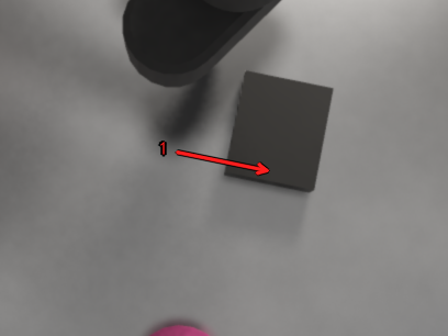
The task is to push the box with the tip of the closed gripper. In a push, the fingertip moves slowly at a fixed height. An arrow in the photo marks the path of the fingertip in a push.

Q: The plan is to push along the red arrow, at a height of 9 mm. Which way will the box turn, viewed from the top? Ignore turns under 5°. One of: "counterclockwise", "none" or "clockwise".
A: counterclockwise
